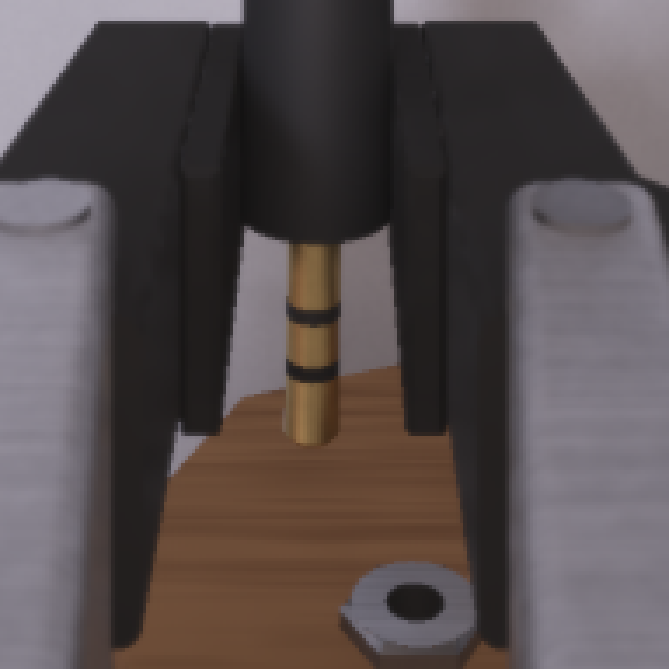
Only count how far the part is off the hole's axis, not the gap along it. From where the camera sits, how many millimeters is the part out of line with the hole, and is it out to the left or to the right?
7 mm, to the left
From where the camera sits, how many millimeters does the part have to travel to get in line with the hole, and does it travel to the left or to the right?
7 mm, to the right
